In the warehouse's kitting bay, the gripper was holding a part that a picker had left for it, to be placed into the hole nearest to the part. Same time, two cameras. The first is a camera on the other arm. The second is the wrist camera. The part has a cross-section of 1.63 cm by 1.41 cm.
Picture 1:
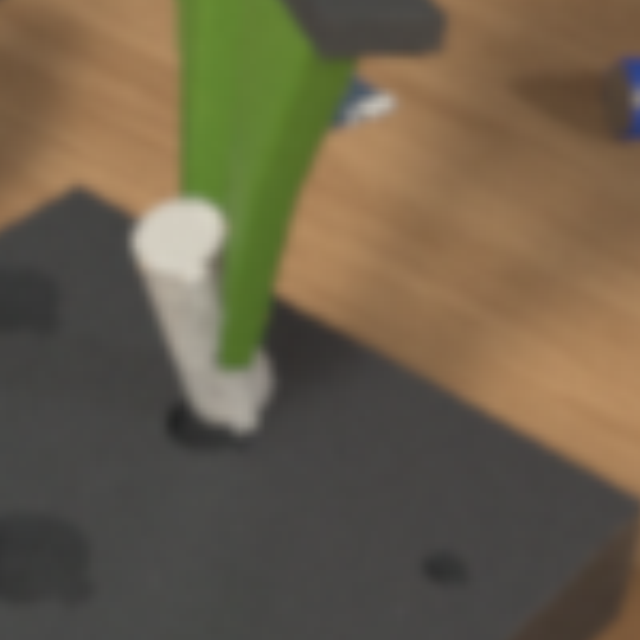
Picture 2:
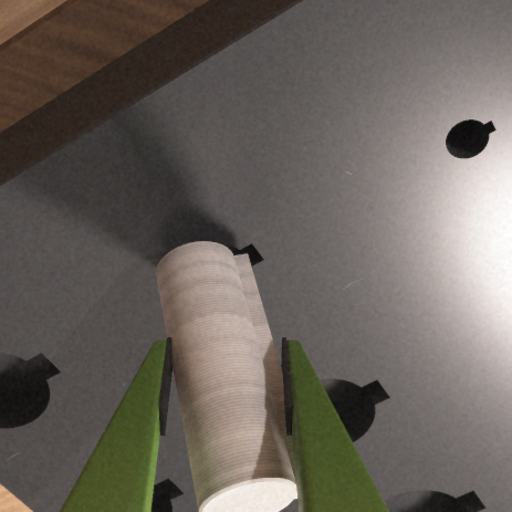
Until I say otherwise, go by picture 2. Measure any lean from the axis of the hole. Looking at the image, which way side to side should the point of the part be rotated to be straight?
Right
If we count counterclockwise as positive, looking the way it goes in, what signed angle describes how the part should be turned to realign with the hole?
32.1°
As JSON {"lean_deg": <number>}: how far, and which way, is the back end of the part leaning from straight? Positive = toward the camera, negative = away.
{"lean_deg": -16.0}
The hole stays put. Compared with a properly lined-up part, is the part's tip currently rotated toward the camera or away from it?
The tip is rotated 16.0° toward the camera.
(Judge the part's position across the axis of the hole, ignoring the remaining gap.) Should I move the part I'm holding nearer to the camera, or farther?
I should move it farther.
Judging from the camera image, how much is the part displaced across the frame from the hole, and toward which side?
3.2 mm toward the left
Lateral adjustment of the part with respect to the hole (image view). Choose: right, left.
Right
